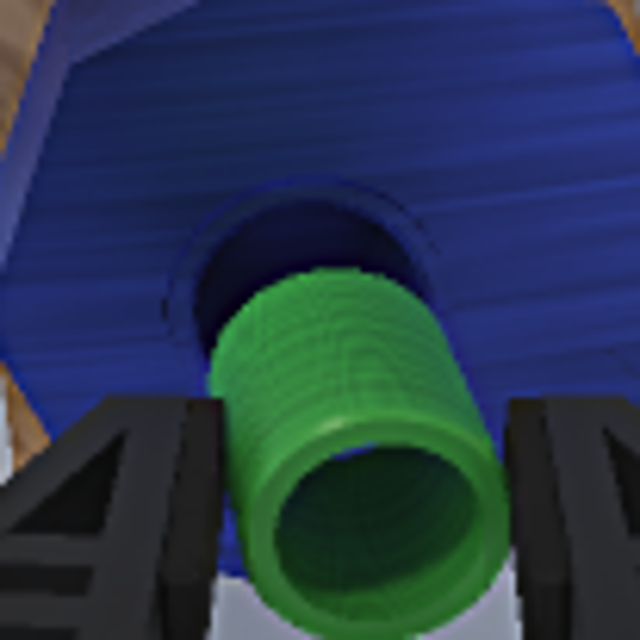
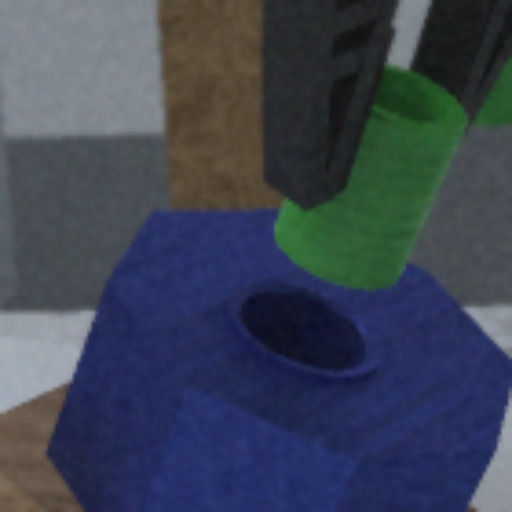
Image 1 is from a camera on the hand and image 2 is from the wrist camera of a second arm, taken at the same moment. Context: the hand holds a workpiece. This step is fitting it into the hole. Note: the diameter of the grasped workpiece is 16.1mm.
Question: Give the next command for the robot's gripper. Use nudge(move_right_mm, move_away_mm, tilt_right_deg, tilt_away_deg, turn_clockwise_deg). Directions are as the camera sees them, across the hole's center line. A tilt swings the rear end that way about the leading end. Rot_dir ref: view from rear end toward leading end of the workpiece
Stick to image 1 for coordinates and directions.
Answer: nudge(0.0, 0.0, 0, 0, 0)
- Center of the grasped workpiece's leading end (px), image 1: [330, 379]
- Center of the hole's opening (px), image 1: [309, 313]
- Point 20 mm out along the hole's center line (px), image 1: [349, 435]
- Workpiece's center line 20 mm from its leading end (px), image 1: [375, 519]
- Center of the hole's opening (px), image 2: [305, 325]
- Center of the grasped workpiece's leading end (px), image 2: [337, 250]
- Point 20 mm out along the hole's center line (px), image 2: [362, 189]
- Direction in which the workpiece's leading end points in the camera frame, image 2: [-0.28, 0.83, 0.48]
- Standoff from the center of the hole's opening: 11 mm
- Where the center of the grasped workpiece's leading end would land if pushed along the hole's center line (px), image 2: [305, 326]
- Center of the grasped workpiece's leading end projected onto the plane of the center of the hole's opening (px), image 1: [309, 313]
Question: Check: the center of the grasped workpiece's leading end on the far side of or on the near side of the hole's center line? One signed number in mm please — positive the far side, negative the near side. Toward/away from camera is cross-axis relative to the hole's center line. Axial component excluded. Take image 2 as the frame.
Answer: 0
